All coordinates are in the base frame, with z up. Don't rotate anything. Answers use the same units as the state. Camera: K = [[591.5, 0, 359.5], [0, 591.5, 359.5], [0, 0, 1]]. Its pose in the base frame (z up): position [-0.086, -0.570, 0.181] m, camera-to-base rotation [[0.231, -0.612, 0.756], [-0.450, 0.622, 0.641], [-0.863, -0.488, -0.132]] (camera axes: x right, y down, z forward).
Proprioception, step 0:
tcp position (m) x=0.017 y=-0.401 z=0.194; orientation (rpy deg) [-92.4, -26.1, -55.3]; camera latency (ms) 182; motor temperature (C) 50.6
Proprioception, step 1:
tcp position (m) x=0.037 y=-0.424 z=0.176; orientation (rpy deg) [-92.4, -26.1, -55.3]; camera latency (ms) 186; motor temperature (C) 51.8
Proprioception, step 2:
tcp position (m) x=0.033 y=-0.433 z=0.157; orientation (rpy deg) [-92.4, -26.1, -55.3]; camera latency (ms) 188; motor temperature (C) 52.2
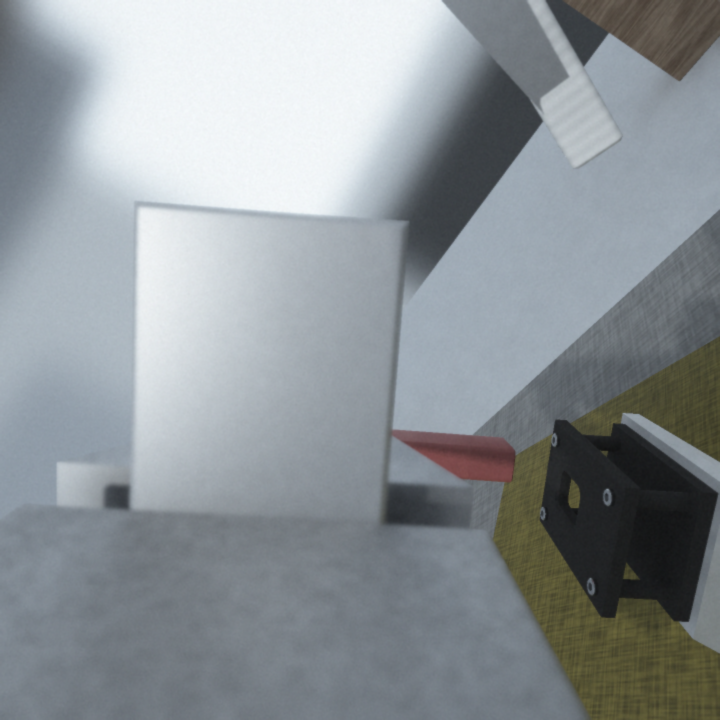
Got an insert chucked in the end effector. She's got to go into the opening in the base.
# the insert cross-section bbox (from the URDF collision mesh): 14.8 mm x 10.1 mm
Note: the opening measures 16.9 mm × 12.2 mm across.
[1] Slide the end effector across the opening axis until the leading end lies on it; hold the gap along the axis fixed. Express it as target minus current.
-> x=-0.001 y=0.013 z=-0.006

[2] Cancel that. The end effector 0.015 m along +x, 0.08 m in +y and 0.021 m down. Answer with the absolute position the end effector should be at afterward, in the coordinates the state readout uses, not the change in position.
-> x=0.048 y=-0.353 z=0.136

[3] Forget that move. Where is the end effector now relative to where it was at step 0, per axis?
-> x=0.016 y=-0.032 z=-0.037
